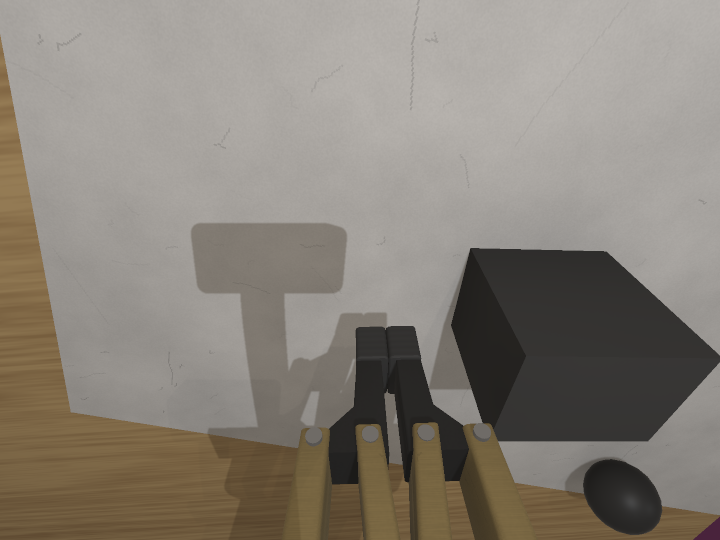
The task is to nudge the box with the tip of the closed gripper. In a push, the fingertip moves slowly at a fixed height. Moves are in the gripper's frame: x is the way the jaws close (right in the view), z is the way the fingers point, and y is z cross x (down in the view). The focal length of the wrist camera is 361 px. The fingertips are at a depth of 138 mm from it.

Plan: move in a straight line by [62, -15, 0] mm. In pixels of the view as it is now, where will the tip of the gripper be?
[558, 312]

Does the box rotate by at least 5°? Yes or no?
Yes

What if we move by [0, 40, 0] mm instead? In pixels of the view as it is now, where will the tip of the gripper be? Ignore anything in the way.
[382, 407]

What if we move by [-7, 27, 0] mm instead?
[367, 390]
